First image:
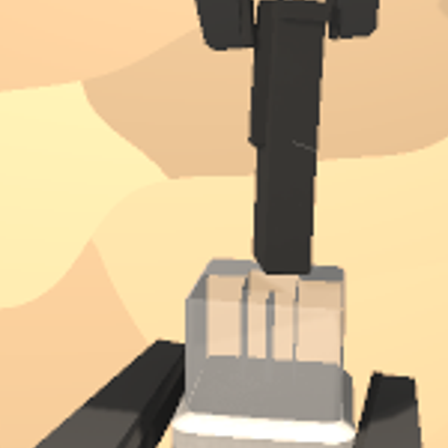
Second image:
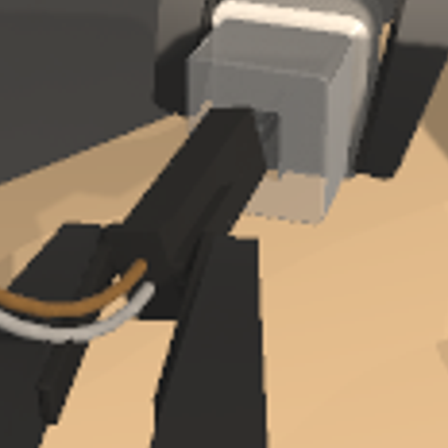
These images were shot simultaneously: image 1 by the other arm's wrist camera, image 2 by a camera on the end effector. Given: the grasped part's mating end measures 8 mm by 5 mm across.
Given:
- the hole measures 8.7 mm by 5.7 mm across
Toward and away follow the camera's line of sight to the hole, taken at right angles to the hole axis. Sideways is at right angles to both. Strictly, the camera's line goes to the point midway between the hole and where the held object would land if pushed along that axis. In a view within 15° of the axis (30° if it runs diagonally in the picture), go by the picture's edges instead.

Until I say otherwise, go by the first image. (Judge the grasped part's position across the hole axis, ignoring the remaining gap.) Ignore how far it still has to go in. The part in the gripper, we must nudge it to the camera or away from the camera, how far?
Away from the camera, 1.7 mm.
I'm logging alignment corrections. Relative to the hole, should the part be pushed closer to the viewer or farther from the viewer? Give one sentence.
It should be pushed farther from the viewer.
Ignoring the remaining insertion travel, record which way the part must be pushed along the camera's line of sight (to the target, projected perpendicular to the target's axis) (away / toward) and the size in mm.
Away, 1.7 mm
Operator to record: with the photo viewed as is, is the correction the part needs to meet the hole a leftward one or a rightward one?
Leftward
